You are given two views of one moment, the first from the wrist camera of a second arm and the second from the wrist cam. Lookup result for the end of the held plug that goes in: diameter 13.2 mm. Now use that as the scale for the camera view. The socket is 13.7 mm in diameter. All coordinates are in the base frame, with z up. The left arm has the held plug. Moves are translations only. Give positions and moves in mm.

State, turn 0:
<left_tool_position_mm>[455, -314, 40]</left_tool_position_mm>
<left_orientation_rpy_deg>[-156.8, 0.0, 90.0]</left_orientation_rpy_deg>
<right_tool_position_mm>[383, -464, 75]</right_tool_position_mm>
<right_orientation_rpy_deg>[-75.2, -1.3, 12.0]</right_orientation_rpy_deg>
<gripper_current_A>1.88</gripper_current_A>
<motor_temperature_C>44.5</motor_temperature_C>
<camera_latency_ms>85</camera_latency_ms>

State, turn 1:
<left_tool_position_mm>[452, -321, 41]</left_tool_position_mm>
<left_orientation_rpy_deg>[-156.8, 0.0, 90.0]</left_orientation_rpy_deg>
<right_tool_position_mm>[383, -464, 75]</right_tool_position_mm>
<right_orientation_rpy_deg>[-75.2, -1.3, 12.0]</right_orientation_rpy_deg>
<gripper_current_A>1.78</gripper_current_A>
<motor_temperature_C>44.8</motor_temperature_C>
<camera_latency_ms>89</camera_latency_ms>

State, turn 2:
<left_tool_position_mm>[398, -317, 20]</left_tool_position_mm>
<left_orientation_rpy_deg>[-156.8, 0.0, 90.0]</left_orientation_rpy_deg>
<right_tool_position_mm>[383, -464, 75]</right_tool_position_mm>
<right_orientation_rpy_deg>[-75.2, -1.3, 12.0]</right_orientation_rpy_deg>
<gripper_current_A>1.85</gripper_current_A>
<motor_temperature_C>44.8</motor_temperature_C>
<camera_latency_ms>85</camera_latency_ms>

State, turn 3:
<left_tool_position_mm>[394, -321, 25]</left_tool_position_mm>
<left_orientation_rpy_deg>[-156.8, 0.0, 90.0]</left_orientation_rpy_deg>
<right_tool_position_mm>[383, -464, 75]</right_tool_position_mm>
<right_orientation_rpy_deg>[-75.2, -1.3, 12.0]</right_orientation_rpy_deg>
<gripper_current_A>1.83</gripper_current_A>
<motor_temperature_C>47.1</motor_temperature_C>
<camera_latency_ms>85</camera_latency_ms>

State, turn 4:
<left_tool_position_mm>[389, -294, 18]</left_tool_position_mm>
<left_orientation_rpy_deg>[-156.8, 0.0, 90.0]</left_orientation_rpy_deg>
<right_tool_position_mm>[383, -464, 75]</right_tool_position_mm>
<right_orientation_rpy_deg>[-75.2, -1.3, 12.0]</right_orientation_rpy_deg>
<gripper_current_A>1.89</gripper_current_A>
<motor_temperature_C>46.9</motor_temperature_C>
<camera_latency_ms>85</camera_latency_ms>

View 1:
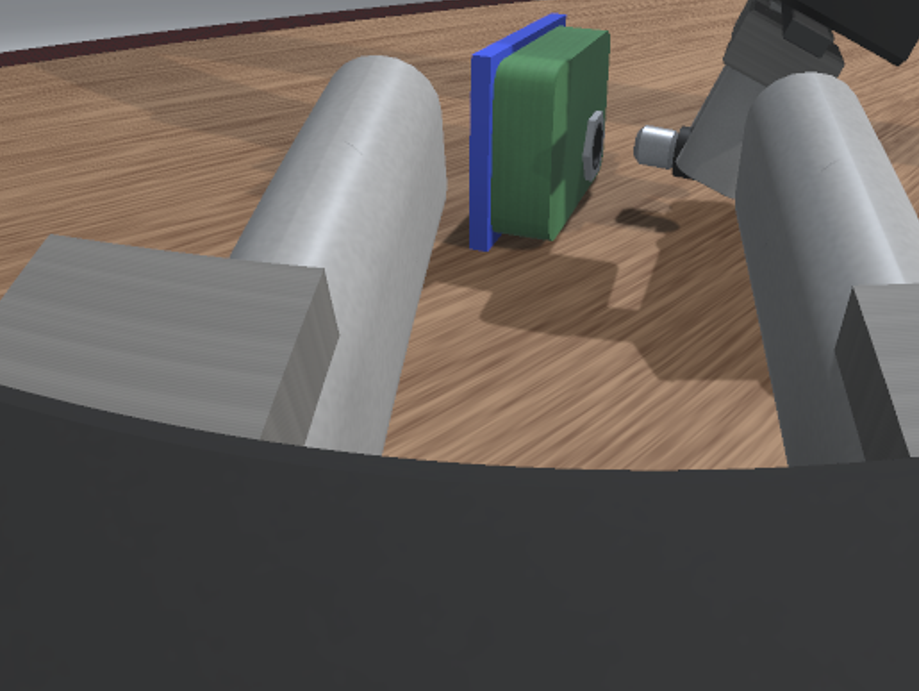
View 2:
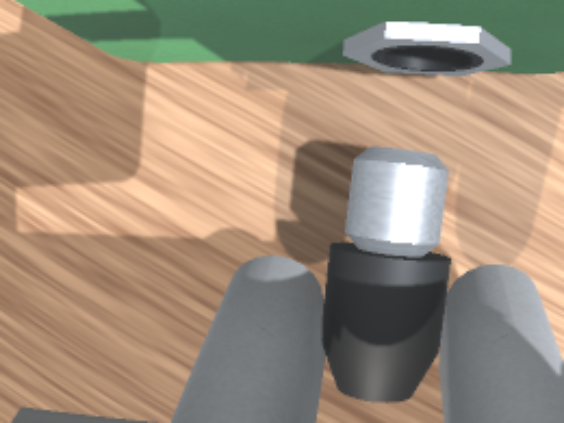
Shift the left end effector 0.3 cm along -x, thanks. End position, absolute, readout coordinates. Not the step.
[386, -294, 18]
